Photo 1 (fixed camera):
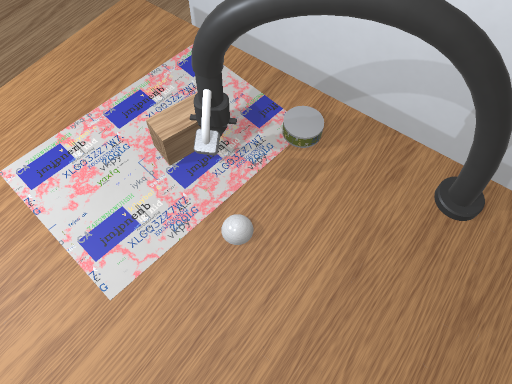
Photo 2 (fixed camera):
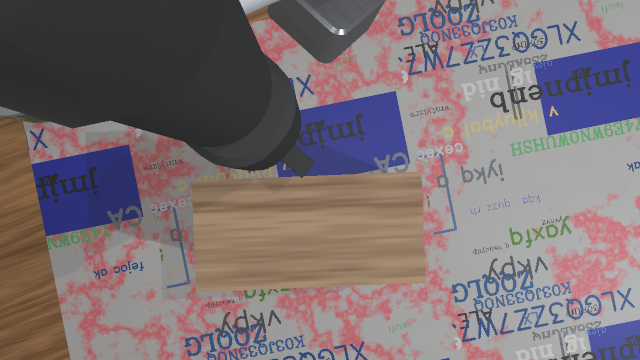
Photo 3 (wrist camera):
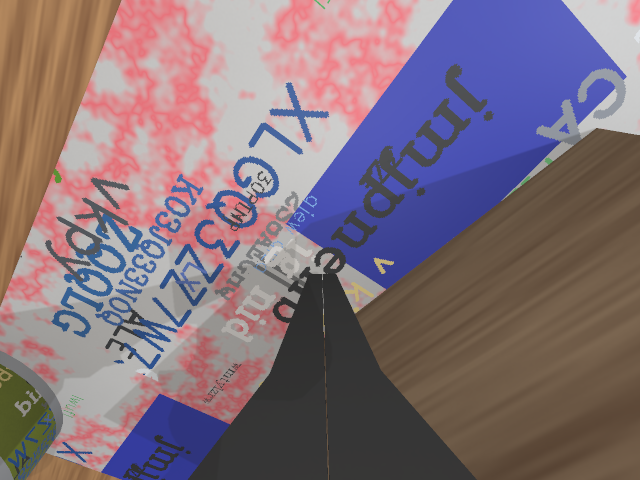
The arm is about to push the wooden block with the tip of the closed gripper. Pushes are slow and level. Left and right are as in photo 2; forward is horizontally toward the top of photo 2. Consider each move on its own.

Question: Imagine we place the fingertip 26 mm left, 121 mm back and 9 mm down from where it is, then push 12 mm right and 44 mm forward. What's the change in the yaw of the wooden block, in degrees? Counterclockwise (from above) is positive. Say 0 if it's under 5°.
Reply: -20

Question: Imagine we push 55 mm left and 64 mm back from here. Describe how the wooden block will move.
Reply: It slides, and turns counterclockwise by about 25° (seen from above).

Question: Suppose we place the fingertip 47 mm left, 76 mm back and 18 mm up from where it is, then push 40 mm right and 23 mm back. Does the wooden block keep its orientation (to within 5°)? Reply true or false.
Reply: false

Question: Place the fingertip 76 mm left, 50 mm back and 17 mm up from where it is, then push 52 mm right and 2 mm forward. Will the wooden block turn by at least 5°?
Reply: No

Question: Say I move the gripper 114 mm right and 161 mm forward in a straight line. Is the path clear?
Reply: Yes.

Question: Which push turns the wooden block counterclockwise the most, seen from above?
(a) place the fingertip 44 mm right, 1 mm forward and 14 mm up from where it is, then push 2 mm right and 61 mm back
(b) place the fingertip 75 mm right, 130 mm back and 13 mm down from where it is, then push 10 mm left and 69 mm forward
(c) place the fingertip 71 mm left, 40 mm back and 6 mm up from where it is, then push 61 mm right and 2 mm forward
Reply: (b)
